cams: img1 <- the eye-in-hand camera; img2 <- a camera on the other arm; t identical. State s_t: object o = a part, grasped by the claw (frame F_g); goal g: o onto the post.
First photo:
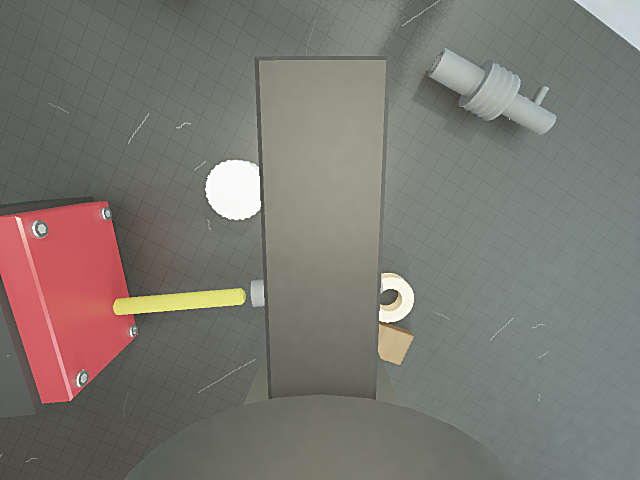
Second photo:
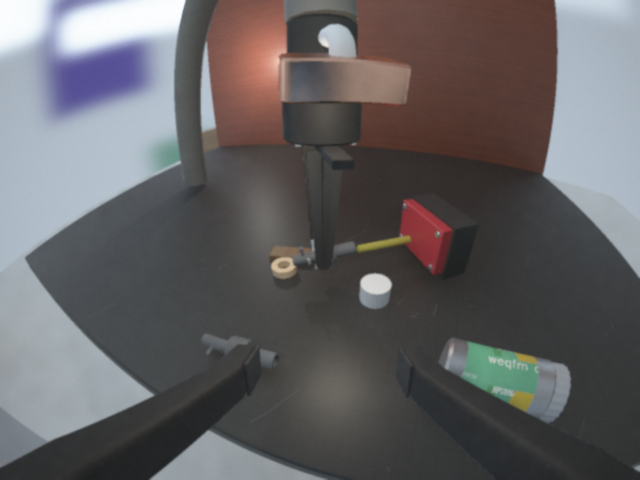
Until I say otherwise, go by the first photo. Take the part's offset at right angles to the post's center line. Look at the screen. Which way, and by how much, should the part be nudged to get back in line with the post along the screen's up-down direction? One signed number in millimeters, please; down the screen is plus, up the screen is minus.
+1 mm

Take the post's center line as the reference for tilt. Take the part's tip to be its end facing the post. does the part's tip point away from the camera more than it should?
no

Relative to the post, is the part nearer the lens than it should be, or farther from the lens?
Nearer
